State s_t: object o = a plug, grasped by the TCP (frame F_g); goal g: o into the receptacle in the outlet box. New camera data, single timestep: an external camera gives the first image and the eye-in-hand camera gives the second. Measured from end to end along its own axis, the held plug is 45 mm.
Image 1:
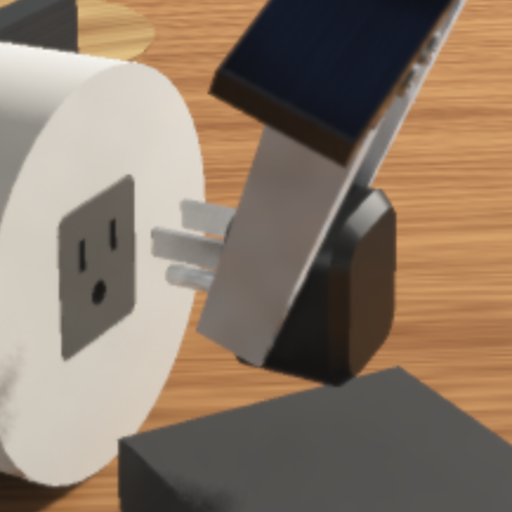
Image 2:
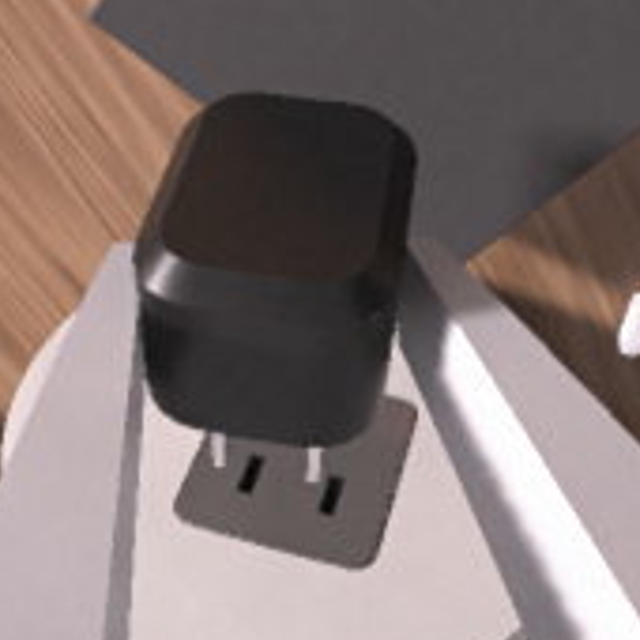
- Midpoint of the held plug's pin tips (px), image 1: (168, 248)
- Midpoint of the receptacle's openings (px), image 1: (98, 267)
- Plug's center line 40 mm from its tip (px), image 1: (348, 286)
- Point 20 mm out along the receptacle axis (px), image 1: (180, 286)
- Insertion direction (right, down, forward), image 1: [-0.83, -0.23, 0.51]
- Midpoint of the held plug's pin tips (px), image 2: (277, 428)
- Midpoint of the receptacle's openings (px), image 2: (300, 458)
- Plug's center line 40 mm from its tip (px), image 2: (282, 213)
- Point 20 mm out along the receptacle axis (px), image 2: (306, 377)
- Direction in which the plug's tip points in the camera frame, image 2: [0.01, 0.79, 0.62]
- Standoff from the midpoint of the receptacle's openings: 16 mm
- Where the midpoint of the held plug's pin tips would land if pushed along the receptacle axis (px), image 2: (274, 490)
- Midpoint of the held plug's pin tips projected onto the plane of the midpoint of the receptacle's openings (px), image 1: (102, 234)
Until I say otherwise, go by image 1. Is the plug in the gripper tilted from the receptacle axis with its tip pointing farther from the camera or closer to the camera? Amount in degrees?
Closer, 0.7°
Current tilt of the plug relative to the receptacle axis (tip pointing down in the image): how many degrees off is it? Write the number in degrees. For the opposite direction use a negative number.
-0.1
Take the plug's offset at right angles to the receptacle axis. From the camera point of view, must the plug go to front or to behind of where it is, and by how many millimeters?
To behind, 1 mm
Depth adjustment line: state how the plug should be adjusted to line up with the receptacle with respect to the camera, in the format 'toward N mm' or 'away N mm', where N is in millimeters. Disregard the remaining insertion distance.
away 1 mm
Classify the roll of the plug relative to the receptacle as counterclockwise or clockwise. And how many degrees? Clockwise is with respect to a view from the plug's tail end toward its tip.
Counterclockwise, 6.6°
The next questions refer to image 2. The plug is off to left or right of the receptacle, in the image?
Left
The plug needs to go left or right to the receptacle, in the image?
Right
